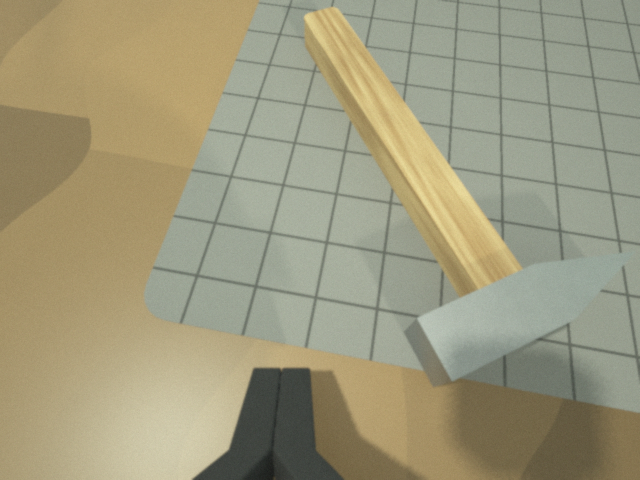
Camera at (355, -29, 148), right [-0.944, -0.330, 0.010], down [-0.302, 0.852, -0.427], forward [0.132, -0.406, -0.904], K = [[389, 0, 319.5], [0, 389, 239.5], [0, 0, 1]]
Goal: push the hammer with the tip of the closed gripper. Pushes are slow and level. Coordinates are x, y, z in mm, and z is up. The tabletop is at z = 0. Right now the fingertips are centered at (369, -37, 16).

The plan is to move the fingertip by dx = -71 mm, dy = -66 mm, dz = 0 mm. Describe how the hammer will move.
It slides along with almost no turn.

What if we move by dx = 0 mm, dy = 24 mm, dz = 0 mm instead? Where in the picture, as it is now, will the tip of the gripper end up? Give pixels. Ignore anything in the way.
(251, 467)

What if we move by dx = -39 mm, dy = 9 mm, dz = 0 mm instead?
(394, 461)

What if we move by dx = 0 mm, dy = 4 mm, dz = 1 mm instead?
(277, 395)

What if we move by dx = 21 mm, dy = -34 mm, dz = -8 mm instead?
(265, 277)

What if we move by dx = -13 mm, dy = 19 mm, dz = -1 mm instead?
(300, 462)
